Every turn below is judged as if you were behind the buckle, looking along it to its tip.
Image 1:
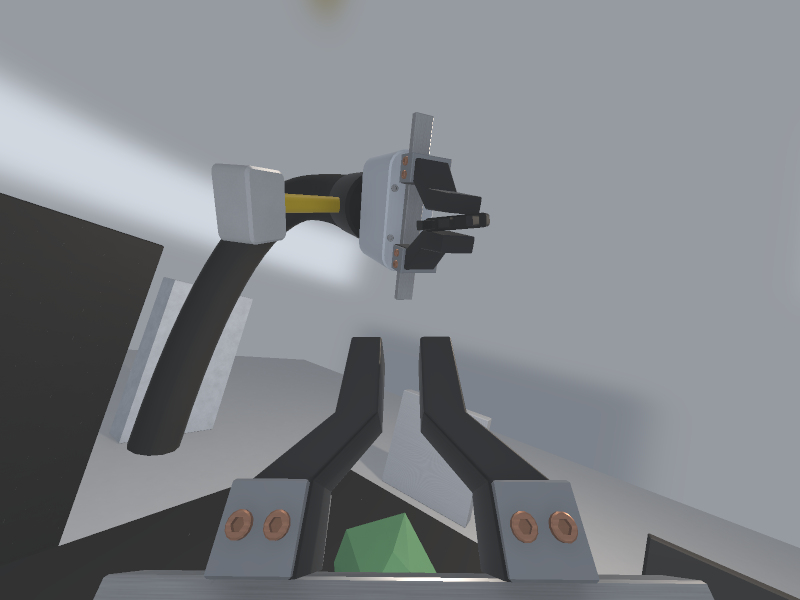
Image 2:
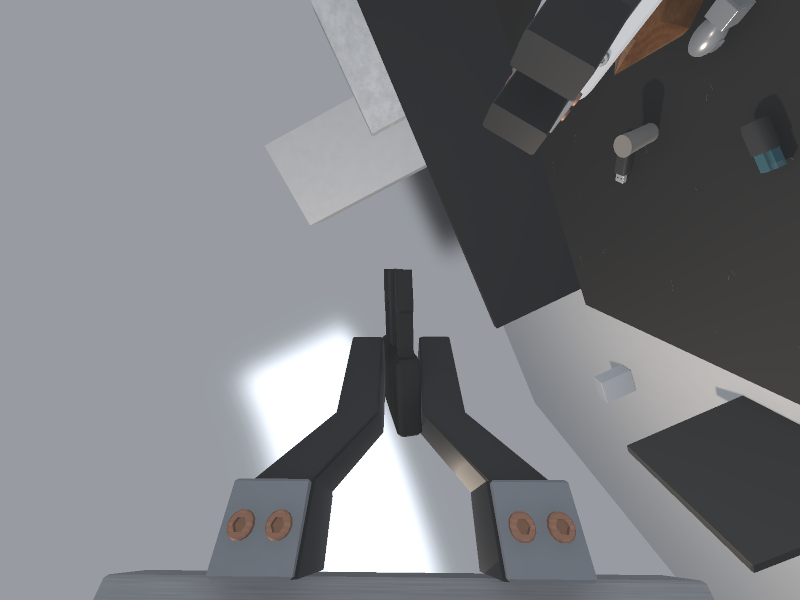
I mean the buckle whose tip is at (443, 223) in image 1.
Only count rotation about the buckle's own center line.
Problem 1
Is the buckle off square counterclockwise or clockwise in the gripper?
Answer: clockwise
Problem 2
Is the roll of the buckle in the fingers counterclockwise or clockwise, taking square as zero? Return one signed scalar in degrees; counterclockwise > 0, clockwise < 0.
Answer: -12
